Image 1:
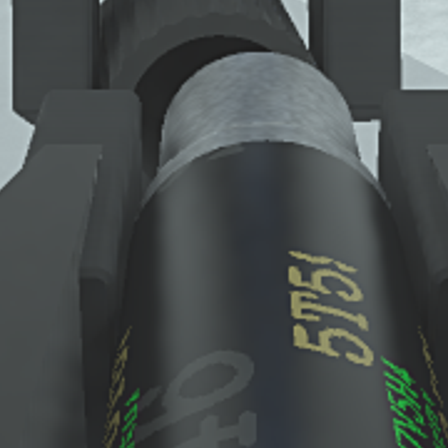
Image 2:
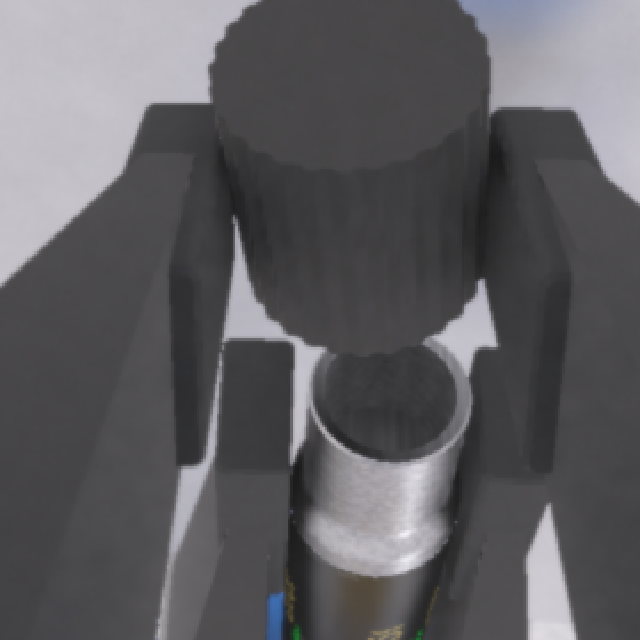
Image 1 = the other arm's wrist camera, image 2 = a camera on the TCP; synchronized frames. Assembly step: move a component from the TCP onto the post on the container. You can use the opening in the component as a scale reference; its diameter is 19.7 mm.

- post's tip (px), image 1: (257, 141)
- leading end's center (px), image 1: (216, 121)
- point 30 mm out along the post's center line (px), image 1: (252, 41)
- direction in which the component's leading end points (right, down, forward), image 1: [0.12, 0.41, -0.91]
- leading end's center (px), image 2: (365, 255)
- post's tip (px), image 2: (390, 391)
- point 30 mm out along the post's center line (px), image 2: (416, 228)
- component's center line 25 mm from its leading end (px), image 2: (350, 88)
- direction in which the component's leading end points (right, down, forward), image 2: [0.09, 0.63, 0.77]
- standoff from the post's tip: 18.4 mm
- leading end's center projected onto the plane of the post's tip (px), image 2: (354, 350)
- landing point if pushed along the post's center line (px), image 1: (216, 192)
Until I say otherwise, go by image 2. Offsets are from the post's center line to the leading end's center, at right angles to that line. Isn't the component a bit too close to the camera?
No
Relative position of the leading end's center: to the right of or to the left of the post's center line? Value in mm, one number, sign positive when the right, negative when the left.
-4.6
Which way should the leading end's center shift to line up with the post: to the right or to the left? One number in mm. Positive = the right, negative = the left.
4.6
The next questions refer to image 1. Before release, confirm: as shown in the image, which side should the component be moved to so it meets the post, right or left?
Right
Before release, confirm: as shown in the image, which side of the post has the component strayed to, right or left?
Left
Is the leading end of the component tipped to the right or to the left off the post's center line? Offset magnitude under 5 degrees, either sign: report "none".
right
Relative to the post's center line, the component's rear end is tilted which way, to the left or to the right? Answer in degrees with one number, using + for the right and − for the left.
-7
